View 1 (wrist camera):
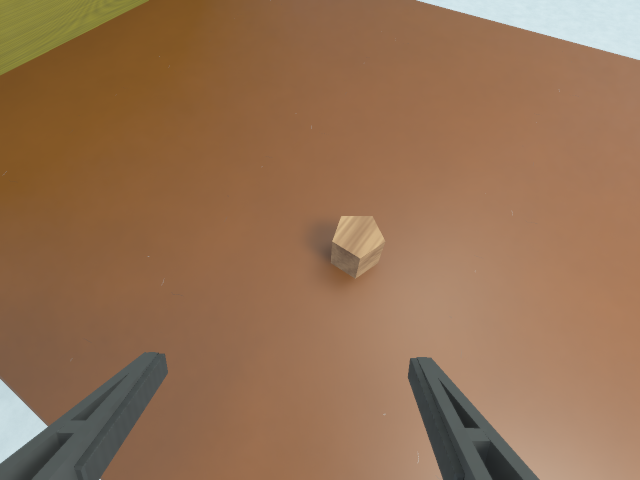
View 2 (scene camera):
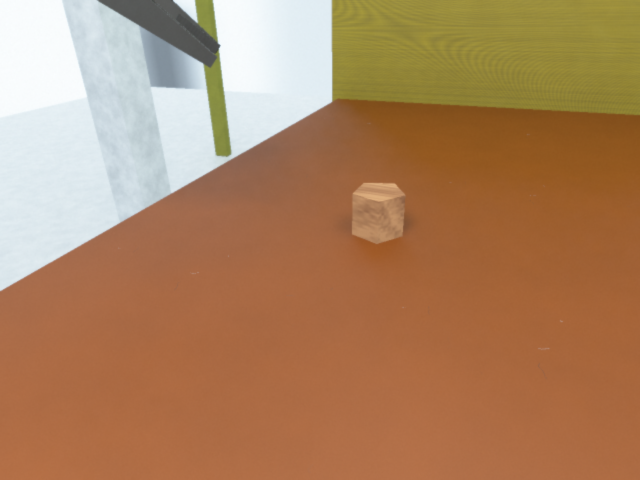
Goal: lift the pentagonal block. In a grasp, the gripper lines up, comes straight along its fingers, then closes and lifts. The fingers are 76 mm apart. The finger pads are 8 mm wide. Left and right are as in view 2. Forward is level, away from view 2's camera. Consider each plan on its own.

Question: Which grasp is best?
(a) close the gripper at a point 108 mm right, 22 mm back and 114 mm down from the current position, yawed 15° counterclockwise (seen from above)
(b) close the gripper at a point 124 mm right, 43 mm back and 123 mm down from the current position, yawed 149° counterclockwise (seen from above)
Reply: (a)
